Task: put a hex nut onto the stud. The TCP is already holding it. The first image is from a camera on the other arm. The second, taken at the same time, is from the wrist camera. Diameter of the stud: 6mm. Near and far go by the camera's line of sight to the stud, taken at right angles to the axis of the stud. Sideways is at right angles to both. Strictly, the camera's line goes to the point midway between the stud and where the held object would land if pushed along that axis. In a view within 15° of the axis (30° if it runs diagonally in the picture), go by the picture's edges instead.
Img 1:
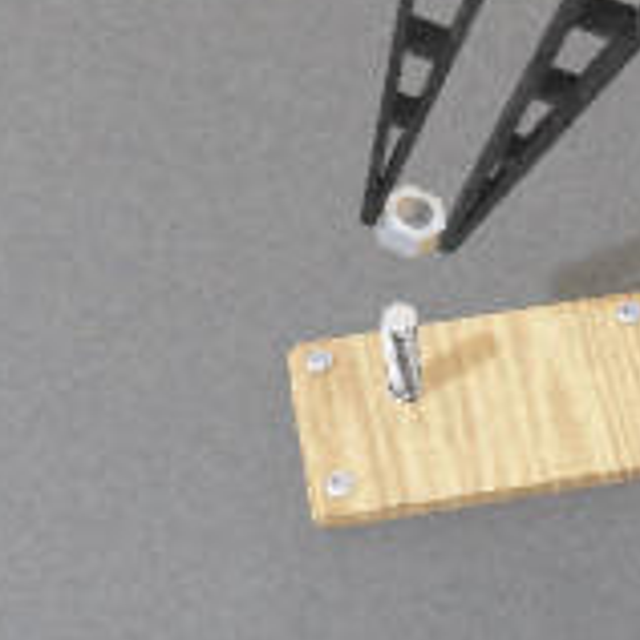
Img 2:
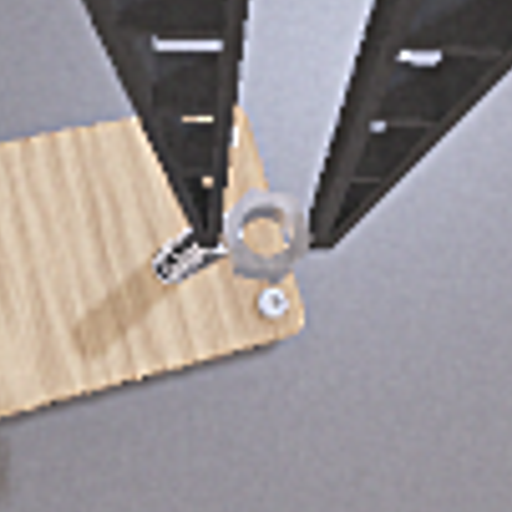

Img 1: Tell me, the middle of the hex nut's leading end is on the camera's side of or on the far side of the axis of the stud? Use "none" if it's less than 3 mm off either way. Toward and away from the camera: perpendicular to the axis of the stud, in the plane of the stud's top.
far side
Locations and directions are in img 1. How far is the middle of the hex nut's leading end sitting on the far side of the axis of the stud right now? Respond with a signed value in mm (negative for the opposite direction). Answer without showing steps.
4.9
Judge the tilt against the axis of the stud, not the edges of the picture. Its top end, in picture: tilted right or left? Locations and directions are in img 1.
right
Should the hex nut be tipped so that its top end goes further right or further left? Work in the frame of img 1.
left
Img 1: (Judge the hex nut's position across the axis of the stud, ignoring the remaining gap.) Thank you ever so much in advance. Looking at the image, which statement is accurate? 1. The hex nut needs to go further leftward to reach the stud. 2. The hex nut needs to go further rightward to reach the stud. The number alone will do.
1
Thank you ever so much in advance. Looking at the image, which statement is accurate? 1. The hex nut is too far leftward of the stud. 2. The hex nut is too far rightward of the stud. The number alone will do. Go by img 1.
2
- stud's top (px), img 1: (399, 315)
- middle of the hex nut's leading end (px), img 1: (405, 230)
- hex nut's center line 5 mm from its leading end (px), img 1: (414, 212)
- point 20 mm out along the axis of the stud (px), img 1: (392, 233)
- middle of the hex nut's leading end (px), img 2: (263, 243)
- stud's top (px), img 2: (223, 232)
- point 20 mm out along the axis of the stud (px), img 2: (287, 192)
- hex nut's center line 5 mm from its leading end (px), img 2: (266, 230)
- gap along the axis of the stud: 15.2 mm
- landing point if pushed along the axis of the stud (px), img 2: (216, 269)
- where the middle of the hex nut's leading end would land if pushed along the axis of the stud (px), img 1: (410, 292)
